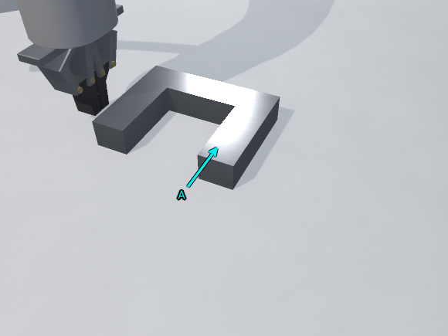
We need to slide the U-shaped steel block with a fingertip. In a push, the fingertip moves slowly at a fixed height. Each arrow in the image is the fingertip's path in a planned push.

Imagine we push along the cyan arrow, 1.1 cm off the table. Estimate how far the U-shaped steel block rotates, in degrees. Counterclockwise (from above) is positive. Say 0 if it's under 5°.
15
